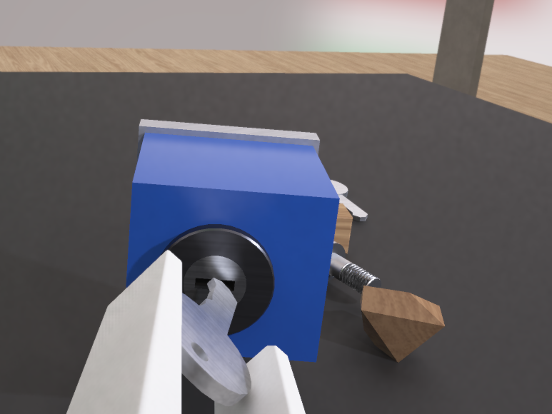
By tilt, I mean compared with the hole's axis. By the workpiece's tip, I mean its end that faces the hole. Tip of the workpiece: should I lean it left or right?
Left.
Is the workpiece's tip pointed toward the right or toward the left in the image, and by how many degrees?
Toward the right, 7°
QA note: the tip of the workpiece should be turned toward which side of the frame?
Left
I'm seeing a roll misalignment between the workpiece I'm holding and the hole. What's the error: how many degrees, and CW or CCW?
40° CW
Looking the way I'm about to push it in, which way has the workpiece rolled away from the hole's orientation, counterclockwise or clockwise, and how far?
Clockwise, 40°.
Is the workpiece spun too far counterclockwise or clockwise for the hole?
Clockwise
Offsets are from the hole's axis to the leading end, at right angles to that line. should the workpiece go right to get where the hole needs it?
no
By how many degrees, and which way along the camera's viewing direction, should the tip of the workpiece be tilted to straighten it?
13° toward the camera
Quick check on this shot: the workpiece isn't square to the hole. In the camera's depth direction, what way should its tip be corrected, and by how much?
Toward the camera, 13°
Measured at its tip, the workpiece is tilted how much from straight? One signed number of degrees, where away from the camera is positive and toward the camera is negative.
+13°
